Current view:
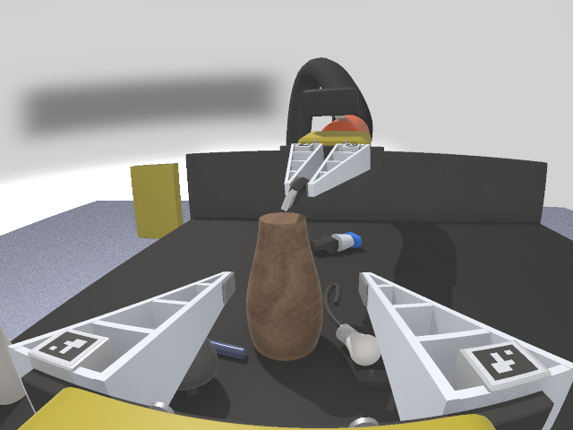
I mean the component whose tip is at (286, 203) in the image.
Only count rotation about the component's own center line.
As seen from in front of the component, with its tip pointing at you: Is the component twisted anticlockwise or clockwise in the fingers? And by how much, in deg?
Clockwise, 26°
